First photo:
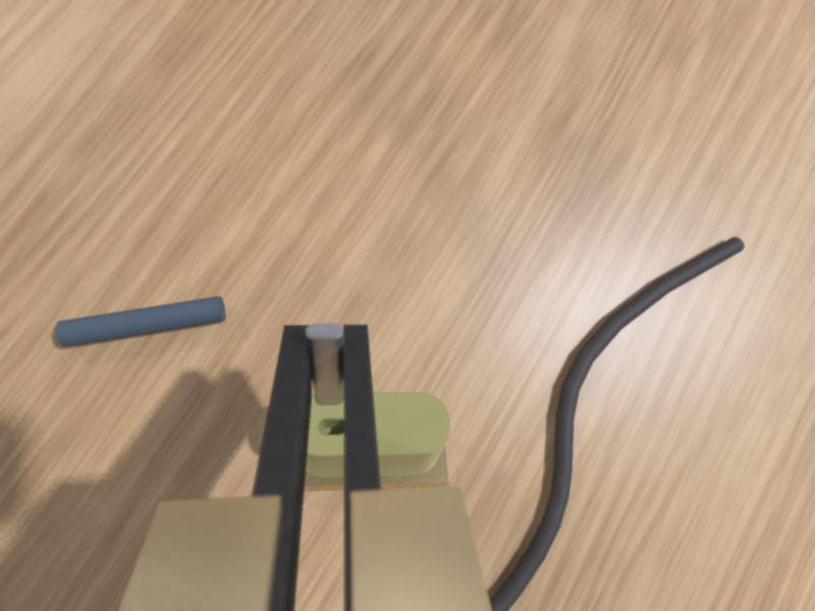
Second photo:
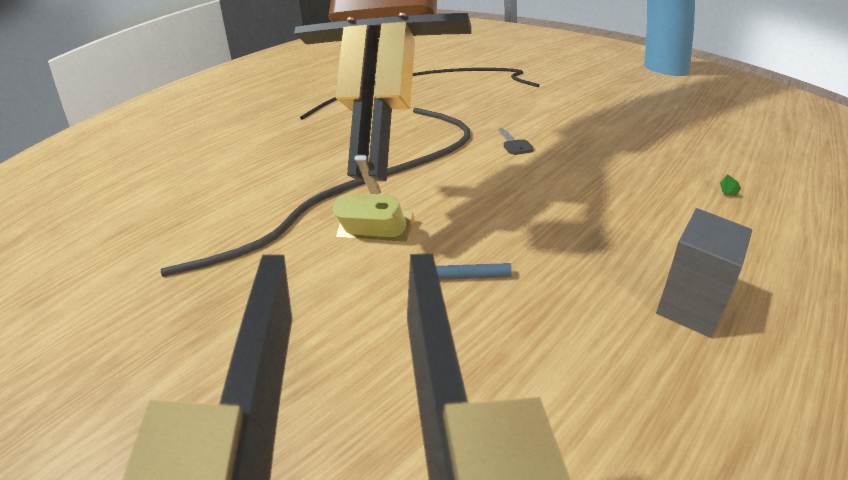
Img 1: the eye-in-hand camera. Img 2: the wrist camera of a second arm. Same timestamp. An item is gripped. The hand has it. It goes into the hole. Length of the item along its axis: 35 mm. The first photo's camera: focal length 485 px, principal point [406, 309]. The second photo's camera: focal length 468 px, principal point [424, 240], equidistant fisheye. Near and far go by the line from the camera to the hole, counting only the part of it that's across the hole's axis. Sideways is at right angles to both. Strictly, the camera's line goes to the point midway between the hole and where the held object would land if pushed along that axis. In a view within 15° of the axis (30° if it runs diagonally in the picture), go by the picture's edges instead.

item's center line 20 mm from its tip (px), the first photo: [326, 364]
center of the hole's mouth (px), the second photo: [381, 205]
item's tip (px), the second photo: [375, 192]
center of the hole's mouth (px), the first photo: [332, 426]
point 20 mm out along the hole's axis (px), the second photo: [374, 188]

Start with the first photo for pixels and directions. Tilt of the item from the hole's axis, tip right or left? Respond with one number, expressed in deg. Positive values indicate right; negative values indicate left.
0
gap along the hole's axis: 17.5 mm
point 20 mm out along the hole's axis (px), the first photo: [330, 399]
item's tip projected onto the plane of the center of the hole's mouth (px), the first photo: [331, 422]
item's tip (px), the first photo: [329, 399]
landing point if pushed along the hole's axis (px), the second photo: [382, 206]
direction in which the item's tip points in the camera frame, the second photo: [0.16, 0.47, 0.86]

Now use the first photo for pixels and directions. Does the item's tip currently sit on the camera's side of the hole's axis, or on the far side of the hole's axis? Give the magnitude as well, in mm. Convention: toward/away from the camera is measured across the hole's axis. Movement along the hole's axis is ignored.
1.0 mm to the far side
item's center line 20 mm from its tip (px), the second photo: [367, 173]

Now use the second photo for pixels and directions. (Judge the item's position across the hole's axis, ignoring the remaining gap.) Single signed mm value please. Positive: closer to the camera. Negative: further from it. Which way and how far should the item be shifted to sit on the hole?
-1.0
